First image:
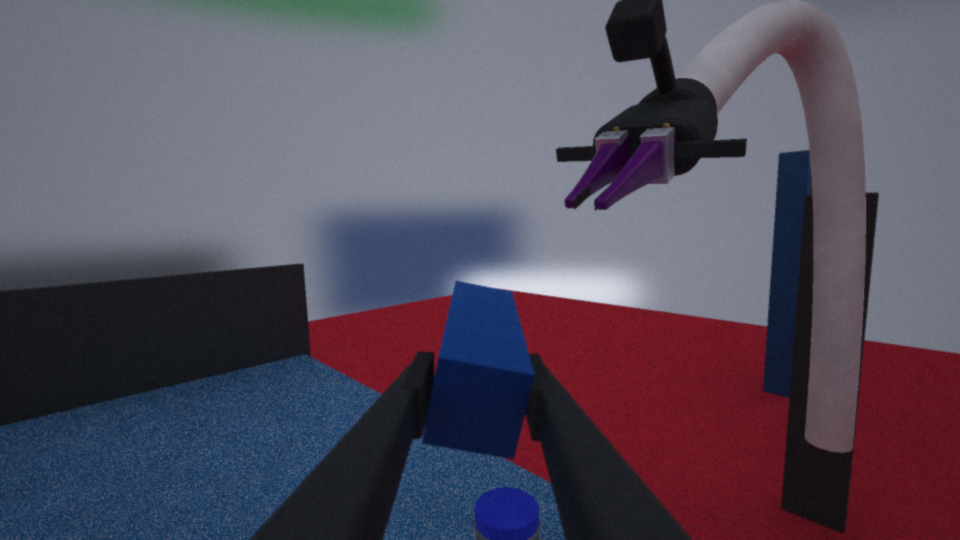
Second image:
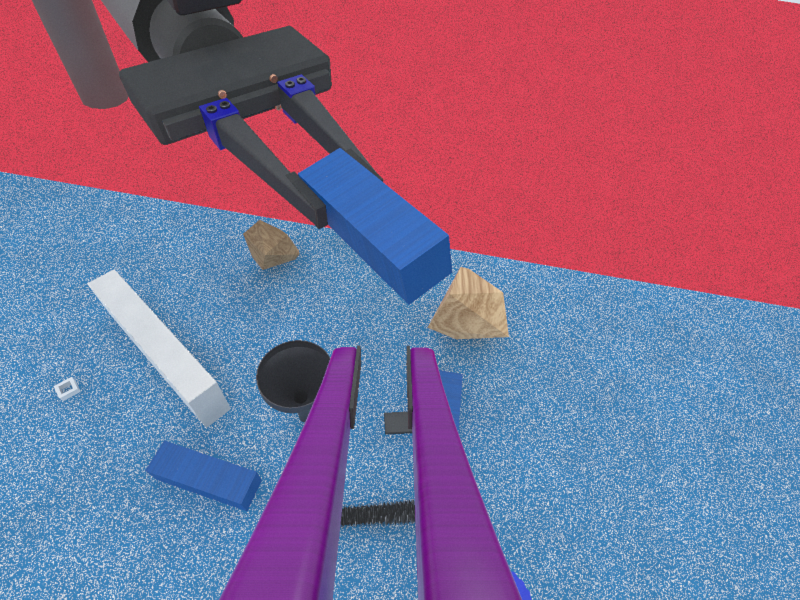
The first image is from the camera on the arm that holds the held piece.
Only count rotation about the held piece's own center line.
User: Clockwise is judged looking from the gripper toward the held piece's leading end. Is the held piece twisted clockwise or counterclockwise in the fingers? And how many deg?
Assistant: Clockwise, 10.1°

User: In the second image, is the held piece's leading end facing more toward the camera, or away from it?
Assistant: Toward

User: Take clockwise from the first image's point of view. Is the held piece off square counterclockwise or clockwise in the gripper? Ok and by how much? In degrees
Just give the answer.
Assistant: Clockwise, 10.1°
